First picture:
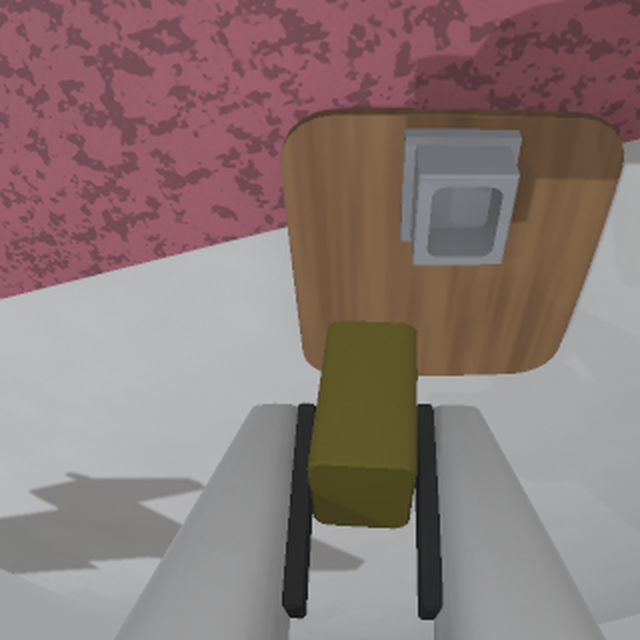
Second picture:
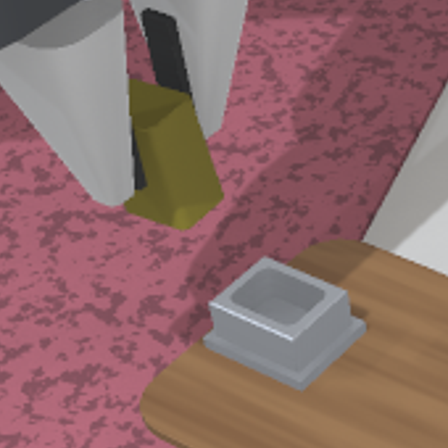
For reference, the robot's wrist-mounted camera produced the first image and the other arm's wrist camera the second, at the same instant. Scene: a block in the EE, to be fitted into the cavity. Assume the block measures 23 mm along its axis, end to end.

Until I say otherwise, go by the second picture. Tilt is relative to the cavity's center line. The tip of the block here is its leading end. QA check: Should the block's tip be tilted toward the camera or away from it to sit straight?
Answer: The tip should be tilted 2° away from the camera.
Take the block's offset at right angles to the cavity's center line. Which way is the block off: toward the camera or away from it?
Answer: Toward the camera, 8.9 mm.
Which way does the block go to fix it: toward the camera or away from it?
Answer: Away from the camera, 8.9 mm.
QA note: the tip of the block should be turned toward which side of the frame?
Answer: Left
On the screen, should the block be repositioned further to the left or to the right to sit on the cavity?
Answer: It should be repositioned further to the right.
